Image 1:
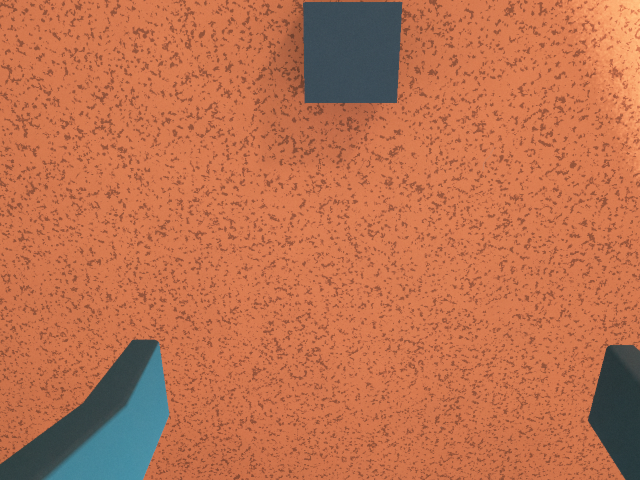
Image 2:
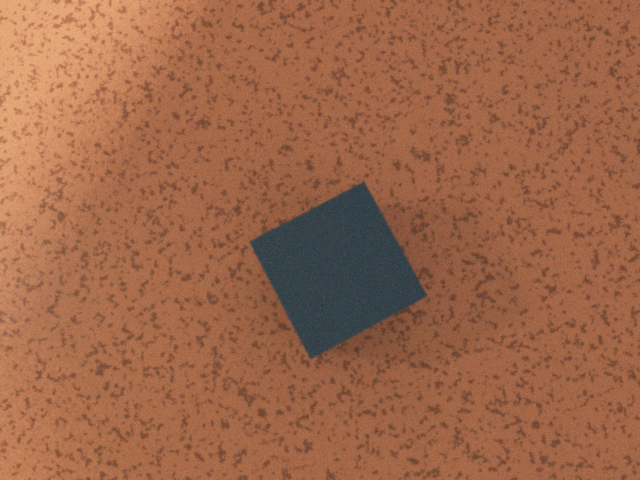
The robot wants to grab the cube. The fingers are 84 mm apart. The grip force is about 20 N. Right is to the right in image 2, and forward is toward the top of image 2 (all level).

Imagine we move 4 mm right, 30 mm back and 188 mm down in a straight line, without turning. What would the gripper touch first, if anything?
Nothing
